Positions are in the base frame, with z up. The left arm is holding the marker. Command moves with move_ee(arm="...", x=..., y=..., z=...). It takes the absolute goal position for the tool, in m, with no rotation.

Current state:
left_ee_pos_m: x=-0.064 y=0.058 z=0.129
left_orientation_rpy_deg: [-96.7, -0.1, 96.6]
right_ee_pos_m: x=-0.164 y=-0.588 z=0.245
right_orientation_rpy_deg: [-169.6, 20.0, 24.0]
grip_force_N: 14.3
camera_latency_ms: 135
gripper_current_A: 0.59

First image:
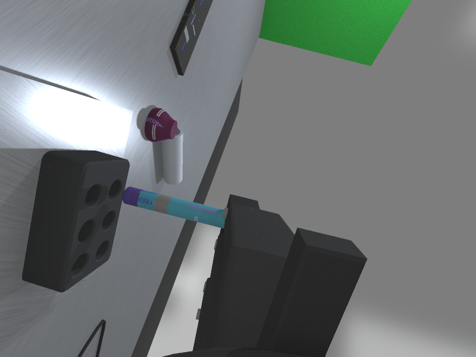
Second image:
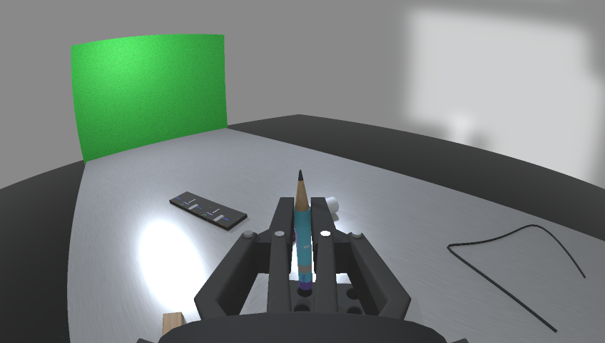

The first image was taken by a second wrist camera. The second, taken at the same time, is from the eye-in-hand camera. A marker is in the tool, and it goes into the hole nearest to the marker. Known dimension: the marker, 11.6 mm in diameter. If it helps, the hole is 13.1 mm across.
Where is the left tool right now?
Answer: x=-0.064 y=0.058 z=0.129
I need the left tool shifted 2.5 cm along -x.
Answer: move_ee(arm="left", x=-0.089, y=0.058, z=0.129)
